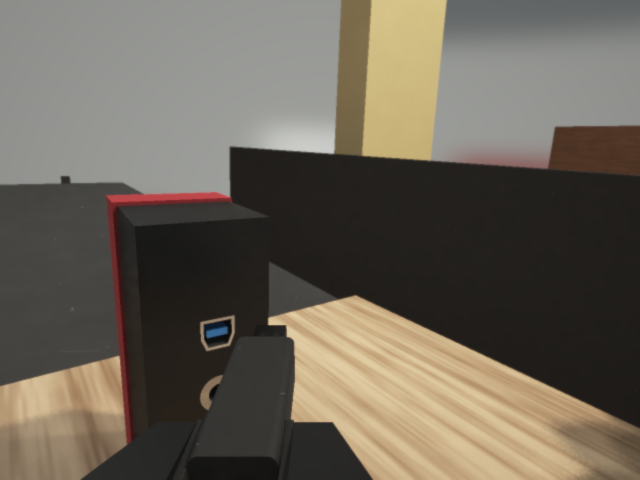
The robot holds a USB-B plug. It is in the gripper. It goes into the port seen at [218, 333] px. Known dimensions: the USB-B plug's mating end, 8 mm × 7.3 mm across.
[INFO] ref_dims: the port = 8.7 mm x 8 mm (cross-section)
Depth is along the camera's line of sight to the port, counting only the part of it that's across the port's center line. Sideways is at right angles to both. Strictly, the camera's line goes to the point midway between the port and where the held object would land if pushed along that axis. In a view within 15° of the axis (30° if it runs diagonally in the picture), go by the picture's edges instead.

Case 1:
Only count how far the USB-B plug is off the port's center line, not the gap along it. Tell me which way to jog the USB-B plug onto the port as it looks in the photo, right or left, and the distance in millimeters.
Left, 10 millimeters
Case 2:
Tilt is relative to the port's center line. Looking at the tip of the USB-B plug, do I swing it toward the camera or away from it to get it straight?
Toward
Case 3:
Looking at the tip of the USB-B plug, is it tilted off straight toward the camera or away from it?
Away
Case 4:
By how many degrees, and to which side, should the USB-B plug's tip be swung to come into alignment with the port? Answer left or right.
26 degrees, left
